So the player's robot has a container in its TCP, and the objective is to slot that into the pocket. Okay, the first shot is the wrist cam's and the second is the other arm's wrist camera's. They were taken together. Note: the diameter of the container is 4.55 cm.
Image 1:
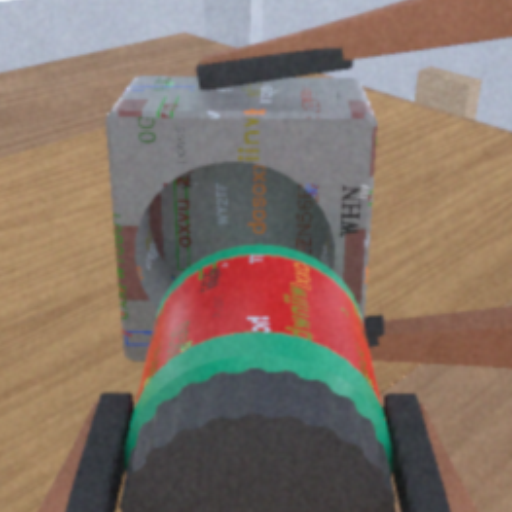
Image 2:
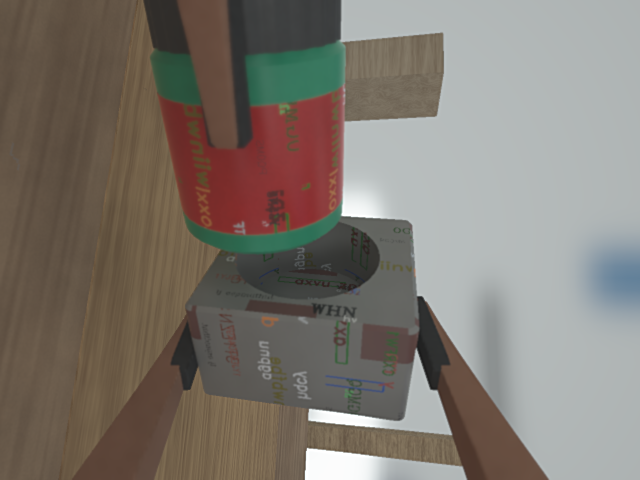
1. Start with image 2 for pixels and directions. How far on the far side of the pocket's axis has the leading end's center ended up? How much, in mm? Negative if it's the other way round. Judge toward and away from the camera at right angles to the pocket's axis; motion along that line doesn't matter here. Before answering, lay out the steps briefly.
Image 2: leading end at [265, 214], pocket at [307, 253]
Image 1: leading end at [258, 335], pocket at [234, 257]
Let g be the gap along the axis, d the offset away from image 2's camera, and s the offset to the right in image 2
s ≈ -12.3 mm
In image 2 it looks 11.7 mm out along the axis: 0.83 g + 0.55 d + 0.03 s = 11.7
In image 1 it looks 7.1 mm across the axis (right is positive): -0.94 d - 0.35 s = 7.1
Solving: g = 16.5 mm, d = -3.0 mm
Final answer: -3.0

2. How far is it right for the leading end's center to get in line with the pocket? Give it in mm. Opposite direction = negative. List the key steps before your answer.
Leading end at [265, 214], pocket at [307, 253]
Gap along the axis ≈ 16.5 mm
Pushed straight in, it lands at [269, 260]
Its miss has a component of 38.6 px left
Scale that way ≈ 3.13 px/mm
Offset = 38.6 / 3.13 = 12.3 mm
Final answer: 12.3
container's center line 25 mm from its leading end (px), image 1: [258, 401]
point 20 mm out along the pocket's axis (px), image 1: [230, 297]
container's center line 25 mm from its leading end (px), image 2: [257, 131]
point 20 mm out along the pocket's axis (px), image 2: [306, 197]
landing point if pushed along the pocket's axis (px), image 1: [260, 300]

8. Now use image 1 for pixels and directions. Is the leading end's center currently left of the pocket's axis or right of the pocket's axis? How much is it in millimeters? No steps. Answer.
6.7 mm right
